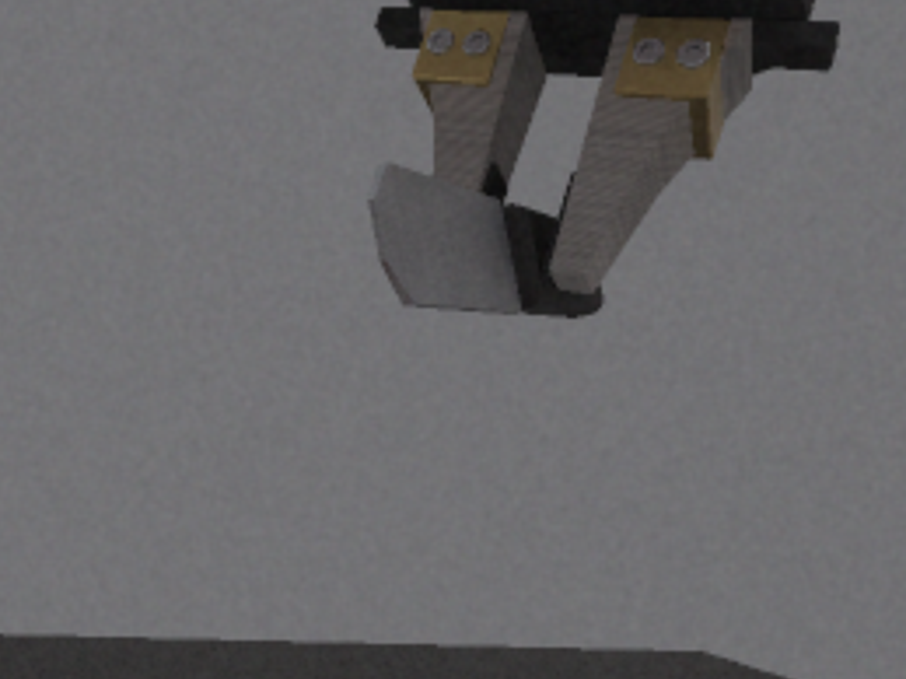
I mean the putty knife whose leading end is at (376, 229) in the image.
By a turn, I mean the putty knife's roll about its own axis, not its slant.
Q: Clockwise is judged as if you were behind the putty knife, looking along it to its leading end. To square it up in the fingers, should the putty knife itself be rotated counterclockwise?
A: Yes
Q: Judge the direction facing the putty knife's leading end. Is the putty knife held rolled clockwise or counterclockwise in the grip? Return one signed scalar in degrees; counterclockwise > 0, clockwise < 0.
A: 23
